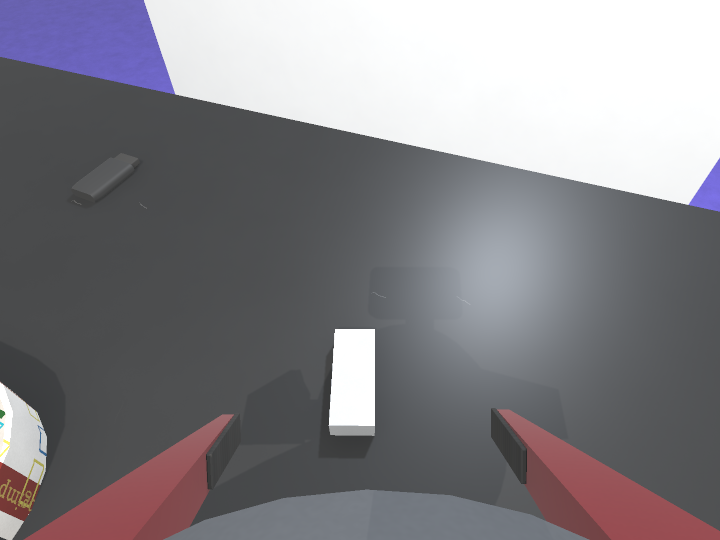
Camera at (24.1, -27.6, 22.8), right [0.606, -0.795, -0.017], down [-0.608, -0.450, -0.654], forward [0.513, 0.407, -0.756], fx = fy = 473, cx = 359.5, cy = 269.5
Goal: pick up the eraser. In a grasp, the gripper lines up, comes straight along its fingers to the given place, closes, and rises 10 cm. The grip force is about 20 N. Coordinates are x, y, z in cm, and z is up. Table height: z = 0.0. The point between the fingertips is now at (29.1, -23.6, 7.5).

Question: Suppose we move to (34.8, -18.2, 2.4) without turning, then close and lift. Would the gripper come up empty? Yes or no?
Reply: Yes

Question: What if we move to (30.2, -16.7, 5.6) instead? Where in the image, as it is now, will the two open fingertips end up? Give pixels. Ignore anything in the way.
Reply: (156, 333) and (348, 329)

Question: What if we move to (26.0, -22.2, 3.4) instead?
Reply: (174, 514) and (395, 511)

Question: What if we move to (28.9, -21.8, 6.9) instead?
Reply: (204, 409) and (438, 405)

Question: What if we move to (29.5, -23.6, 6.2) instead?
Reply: (255, 434) and (488, 429)

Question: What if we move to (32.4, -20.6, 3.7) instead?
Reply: (265, 365) and (447, 362)

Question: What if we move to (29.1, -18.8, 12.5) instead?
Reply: (92, 262) and (374, 257)
